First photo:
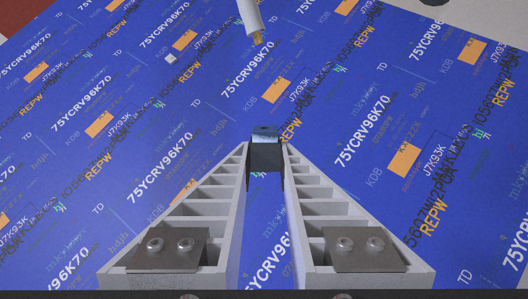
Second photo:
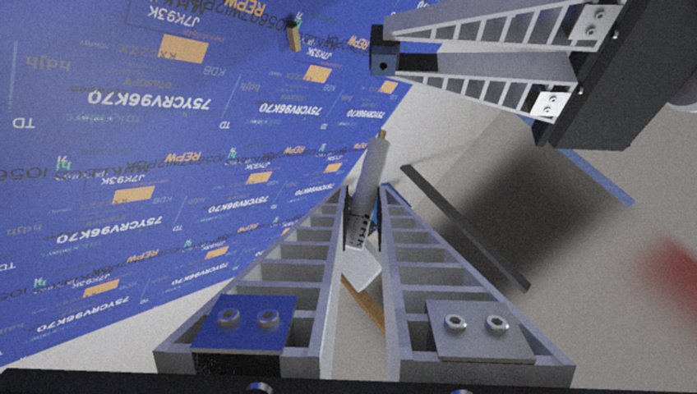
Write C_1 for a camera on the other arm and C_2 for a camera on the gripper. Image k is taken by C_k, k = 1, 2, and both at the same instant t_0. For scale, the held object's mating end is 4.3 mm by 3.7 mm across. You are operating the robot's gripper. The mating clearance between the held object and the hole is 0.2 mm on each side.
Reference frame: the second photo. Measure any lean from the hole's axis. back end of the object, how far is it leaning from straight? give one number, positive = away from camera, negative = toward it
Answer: +19°

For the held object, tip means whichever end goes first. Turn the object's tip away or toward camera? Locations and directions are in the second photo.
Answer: away

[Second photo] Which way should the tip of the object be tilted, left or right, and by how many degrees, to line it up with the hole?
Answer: Left, 10 degrees

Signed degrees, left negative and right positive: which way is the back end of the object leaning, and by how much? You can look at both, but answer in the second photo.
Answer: -10°

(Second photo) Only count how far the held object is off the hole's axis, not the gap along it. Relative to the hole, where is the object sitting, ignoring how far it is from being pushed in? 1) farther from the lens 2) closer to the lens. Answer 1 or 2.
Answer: 1

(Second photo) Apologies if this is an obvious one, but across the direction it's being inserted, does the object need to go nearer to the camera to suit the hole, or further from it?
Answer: nearer

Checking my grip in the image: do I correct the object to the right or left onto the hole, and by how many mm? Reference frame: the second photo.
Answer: Left, 2 mm

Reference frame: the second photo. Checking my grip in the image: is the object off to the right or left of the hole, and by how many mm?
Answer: Right, 2 mm
